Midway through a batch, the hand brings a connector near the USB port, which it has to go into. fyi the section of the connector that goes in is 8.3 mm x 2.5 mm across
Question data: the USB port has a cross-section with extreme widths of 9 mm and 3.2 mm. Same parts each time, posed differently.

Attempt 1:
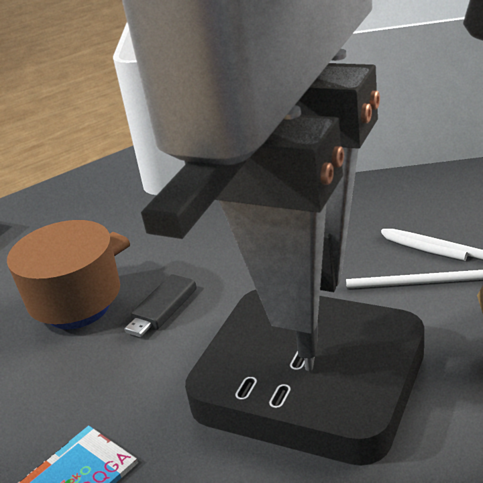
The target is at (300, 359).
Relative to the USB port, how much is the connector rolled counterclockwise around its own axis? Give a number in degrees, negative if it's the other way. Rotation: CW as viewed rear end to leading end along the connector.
15
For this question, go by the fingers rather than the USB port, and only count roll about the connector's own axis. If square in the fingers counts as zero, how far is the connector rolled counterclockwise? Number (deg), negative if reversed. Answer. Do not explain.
15
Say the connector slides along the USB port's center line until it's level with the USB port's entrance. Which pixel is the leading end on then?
(310, 366)

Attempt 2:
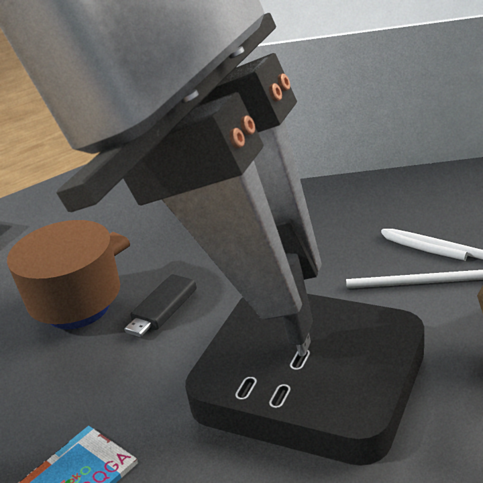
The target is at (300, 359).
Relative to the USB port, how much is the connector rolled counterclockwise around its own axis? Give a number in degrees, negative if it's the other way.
5
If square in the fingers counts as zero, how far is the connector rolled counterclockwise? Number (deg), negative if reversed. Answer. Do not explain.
0
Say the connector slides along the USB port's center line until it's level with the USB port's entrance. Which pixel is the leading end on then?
(304, 348)

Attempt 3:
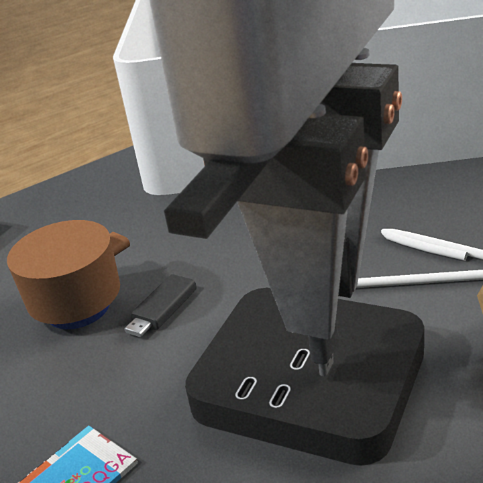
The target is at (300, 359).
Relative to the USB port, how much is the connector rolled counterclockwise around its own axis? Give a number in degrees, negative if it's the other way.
0
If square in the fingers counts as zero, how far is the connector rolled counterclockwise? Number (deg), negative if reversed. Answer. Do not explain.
0
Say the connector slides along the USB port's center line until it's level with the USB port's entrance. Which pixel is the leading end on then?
(327, 374)

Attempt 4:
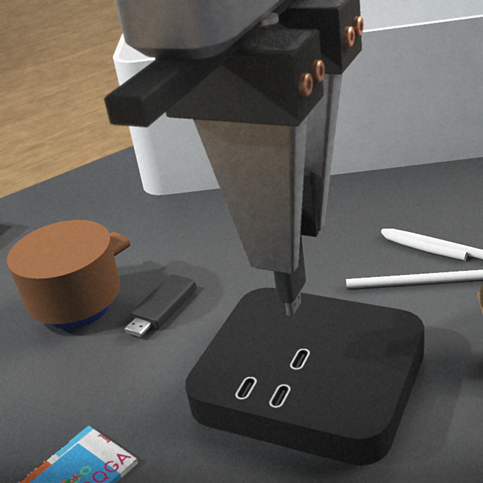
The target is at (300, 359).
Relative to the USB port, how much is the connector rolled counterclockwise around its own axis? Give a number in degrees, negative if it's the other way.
0
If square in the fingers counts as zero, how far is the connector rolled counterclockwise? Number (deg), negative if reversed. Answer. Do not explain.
0
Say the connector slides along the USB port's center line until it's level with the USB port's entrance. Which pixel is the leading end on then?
(300, 359)
